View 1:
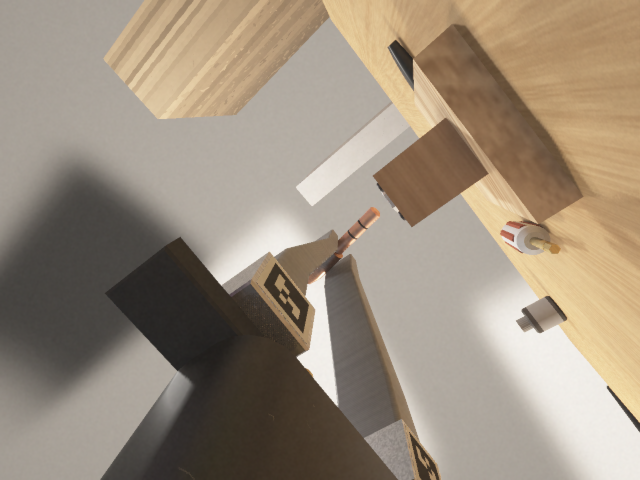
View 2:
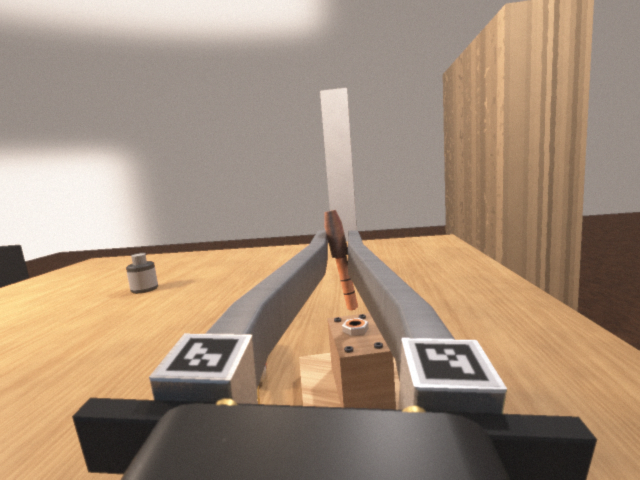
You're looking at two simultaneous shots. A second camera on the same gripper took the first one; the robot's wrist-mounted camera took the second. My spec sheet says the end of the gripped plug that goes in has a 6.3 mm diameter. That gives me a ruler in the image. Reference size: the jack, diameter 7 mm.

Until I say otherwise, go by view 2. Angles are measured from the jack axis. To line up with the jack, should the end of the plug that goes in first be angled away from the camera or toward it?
away
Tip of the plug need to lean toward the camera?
No
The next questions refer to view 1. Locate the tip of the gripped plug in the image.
(376, 210)
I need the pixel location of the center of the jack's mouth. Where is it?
(388, 200)
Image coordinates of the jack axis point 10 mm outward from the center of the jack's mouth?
(371, 213)
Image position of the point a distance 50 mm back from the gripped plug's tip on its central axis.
(311, 274)
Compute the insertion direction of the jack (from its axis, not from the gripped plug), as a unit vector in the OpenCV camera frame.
[0.75, -0.57, -0.35]
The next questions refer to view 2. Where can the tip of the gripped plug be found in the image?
(353, 308)
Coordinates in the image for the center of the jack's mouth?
(355, 323)
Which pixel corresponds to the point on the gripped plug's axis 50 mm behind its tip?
(331, 219)
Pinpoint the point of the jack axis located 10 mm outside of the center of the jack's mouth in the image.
(353, 305)
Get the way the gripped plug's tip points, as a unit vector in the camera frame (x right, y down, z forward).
[0.23, 0.97, 0.10]
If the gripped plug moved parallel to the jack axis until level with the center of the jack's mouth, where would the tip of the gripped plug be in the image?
(354, 321)
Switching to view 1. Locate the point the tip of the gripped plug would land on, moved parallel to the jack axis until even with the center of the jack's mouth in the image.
(389, 200)
